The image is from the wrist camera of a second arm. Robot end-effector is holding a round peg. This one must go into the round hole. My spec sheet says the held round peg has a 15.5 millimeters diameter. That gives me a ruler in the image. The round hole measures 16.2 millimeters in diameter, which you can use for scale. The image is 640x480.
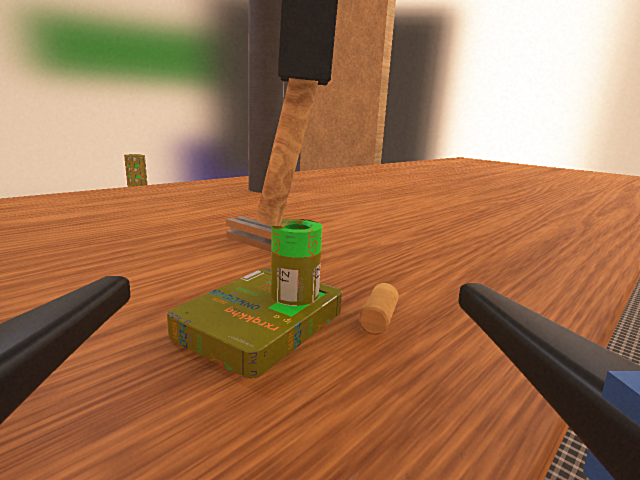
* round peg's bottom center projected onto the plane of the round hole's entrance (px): [268, 224]
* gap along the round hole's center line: 2 mm
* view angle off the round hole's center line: 74°
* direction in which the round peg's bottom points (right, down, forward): [-0.27, 0.93, 0.27]
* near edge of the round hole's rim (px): [297, 228]

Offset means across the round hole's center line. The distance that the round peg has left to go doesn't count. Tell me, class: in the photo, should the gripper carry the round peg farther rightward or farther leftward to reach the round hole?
It should carry it farther rightward.
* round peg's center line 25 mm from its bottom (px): [278, 181]

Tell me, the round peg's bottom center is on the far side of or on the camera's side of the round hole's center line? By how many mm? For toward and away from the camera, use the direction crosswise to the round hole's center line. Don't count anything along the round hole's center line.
Unclear from this view: somewhere between 4 mm to the camera's side and 6 mm to the far side. A closer look or another angle would help.
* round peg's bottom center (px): [268, 221]

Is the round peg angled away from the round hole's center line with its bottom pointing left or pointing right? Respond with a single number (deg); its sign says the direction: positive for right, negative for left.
-13
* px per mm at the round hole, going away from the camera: 0.4
